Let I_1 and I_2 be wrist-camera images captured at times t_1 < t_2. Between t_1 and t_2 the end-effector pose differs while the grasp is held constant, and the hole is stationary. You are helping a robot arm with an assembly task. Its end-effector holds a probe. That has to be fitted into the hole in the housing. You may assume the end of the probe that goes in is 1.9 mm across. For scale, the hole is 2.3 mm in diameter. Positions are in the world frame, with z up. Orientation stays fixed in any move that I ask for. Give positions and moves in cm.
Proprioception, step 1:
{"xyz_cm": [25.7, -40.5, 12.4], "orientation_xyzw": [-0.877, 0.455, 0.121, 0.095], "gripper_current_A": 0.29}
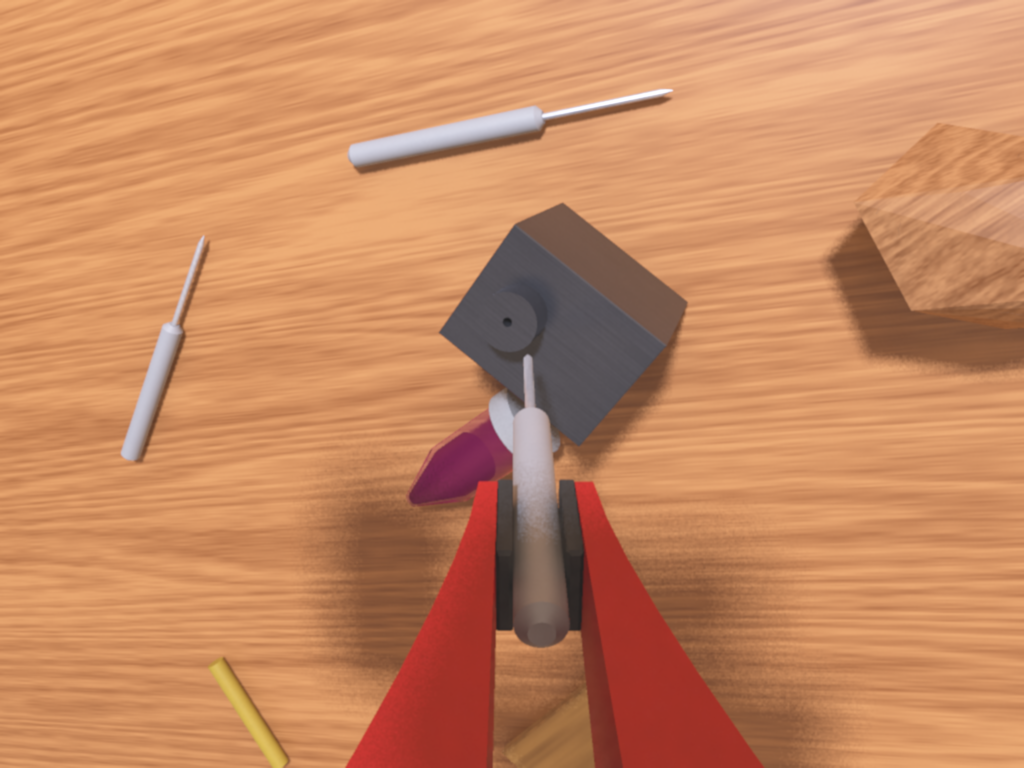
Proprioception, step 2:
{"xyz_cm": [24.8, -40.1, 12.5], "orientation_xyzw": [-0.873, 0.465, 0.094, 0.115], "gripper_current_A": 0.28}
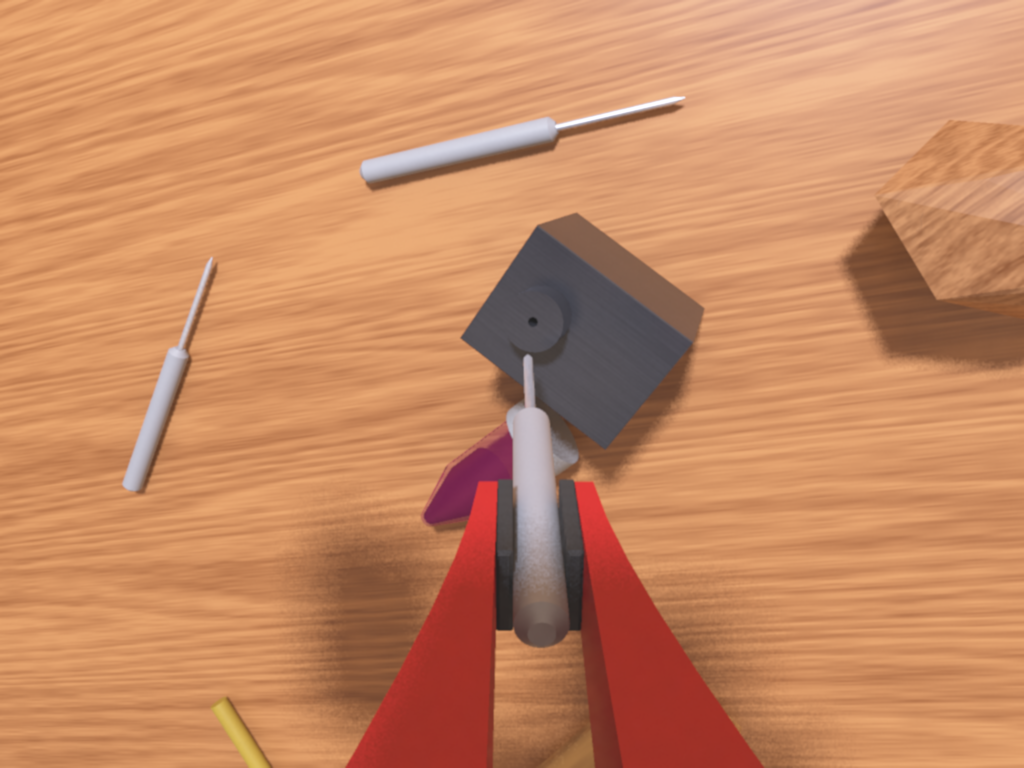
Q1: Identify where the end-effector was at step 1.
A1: [25.7, -40.5, 12.4]

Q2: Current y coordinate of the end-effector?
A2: -40.1

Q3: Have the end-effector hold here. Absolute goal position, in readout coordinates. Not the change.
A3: [24.8, -40.1, 12.5]

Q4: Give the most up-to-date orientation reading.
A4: [-0.873, 0.465, 0.094, 0.115]
